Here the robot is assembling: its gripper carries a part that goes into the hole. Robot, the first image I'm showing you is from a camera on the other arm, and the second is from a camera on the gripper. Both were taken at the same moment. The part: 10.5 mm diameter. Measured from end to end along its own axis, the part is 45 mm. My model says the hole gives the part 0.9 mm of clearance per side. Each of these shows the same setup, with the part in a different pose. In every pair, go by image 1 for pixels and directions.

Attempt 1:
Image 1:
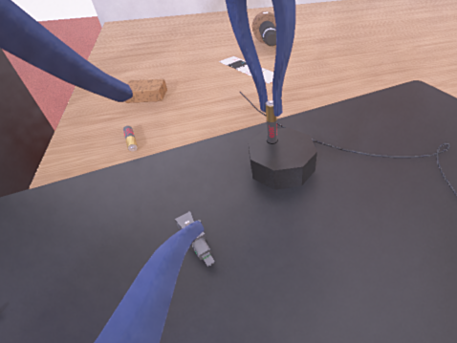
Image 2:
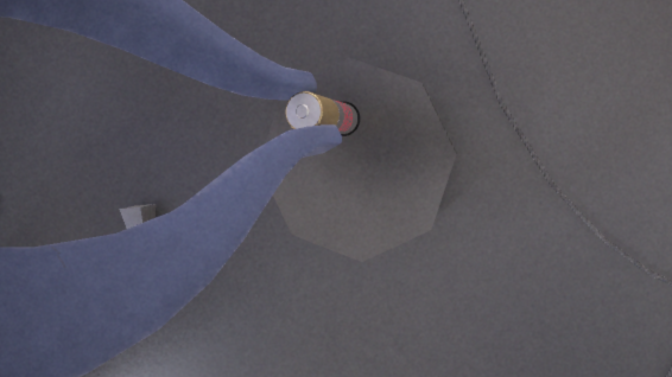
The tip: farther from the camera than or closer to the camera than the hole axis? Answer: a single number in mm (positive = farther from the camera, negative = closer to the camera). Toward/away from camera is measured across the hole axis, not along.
0
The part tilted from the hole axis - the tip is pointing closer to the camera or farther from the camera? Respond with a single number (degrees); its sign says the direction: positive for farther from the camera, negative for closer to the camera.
0
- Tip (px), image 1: (272, 140)
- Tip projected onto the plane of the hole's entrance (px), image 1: (272, 140)
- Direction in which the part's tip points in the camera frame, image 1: [0.01, 0.75, 0.66]

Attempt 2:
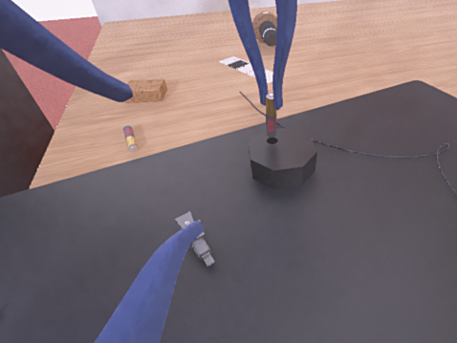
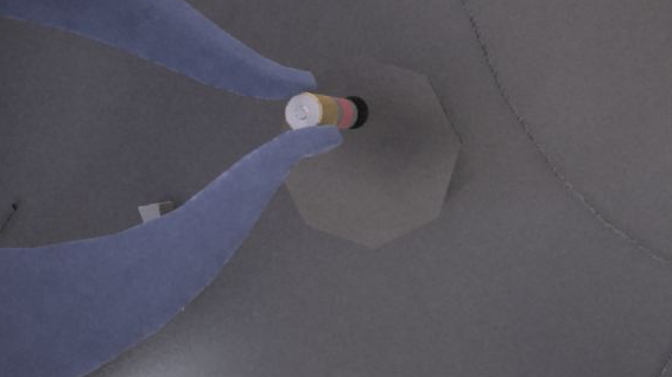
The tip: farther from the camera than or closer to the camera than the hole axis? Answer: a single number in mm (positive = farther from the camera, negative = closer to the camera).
-1
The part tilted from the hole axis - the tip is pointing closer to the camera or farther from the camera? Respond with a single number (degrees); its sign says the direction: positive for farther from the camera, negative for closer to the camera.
+1
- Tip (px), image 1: (271, 134)
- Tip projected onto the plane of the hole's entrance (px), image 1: (271, 141)
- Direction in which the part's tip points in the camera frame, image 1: [-0.02, 0.74, 0.67]

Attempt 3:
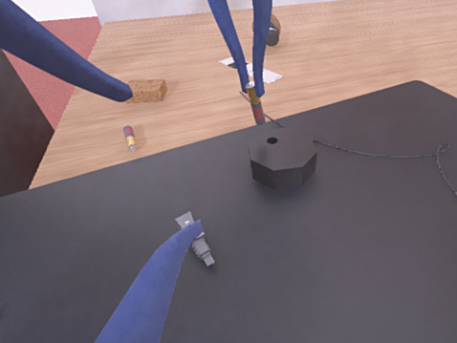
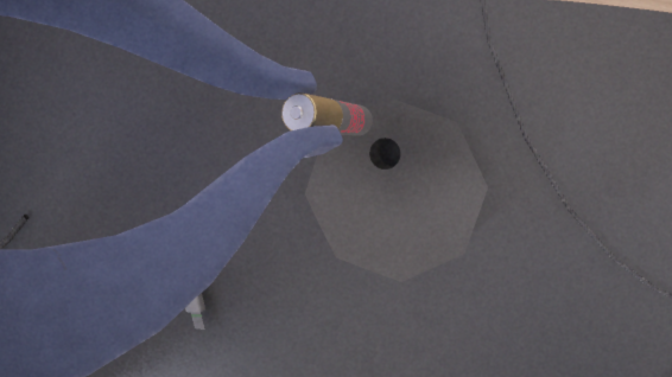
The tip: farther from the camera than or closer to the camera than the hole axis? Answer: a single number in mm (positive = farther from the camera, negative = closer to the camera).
+8
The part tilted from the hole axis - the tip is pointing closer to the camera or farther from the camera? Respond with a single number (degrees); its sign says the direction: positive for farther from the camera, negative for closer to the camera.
+4
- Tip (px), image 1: (260, 122)
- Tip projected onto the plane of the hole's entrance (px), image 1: (261, 136)
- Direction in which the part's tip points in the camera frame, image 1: [0.16, 0.69, 0.70]
